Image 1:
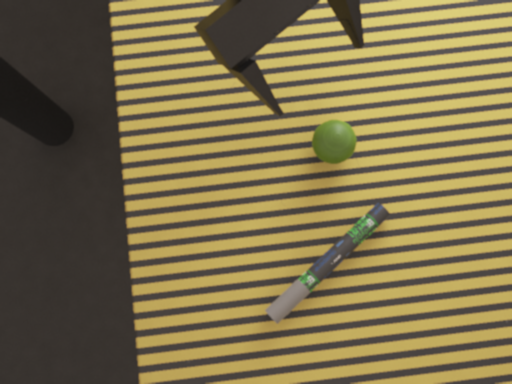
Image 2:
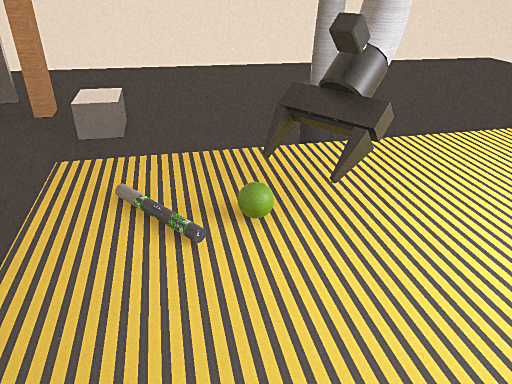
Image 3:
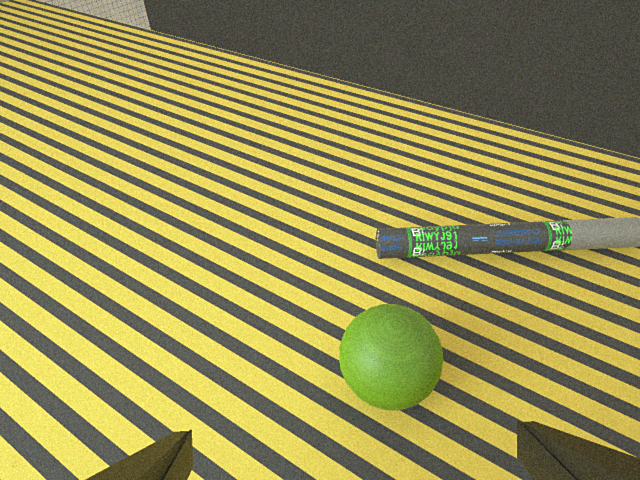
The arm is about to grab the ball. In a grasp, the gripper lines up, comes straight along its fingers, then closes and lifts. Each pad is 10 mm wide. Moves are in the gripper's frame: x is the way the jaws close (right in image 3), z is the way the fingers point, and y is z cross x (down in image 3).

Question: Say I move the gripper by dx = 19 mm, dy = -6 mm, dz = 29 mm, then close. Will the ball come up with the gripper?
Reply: No.

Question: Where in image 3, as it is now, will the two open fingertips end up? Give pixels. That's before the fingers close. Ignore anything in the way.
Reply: [271, 383] and [533, 376]
